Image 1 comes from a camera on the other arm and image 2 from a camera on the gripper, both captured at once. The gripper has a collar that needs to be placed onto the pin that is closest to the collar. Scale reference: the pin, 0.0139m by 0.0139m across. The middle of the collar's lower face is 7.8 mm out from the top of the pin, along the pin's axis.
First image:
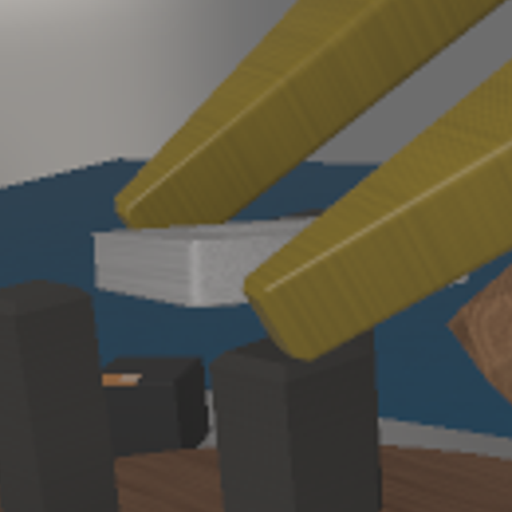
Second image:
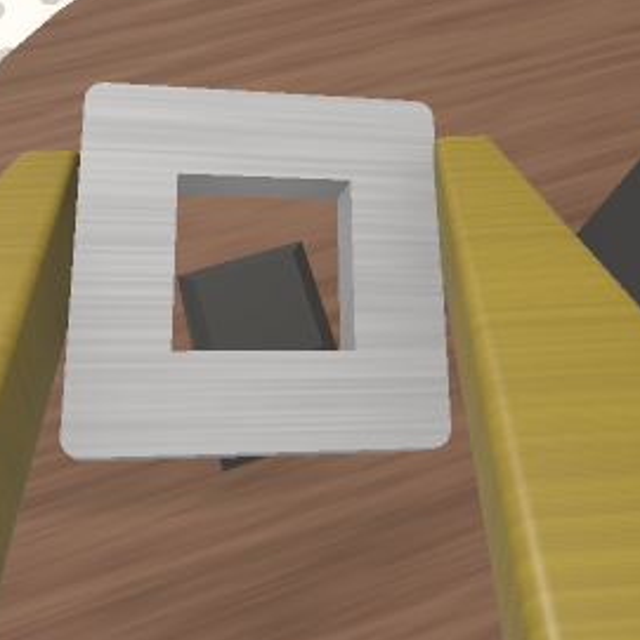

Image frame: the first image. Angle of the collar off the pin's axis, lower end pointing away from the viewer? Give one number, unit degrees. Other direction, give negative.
-7.9
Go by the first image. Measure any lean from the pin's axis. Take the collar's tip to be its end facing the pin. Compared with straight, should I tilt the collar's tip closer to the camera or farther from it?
Farther from the camera.
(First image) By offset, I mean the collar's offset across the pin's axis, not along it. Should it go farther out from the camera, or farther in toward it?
Farther out from the camera, 0.8 mm.
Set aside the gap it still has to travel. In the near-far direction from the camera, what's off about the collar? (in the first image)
It's too near the camera.
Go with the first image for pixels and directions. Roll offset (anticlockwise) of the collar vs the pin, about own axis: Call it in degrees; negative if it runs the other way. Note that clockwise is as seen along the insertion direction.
-16.3
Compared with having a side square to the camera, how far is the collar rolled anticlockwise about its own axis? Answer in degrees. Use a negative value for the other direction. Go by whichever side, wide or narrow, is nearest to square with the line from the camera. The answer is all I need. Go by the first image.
24.6
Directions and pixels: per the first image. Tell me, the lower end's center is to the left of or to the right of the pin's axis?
left
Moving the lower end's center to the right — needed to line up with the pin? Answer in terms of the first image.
yes
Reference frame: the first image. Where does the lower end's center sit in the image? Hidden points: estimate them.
[273, 285]
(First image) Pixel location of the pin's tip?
[288, 346]
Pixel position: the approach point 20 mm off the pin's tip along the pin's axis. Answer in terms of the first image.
[275, 178]
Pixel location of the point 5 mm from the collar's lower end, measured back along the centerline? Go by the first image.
[271, 242]
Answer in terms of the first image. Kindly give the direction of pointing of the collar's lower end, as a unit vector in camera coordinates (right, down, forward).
[0.05, 0.96, 0.27]
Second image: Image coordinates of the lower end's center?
[257, 277]
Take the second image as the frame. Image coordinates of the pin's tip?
[258, 313]
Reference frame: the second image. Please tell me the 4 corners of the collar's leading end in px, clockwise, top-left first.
[88, 108], [414, 125], [431, 451], [63, 462]
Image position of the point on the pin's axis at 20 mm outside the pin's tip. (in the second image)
[261, 249]
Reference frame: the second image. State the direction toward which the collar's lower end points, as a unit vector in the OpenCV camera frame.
[-0.24, 0.34, 0.91]
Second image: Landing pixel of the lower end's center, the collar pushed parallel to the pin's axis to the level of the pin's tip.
[256, 299]
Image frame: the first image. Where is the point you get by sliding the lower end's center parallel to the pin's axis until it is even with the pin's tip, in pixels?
[278, 349]
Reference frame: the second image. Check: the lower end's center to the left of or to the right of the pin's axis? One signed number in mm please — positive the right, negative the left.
-0.3
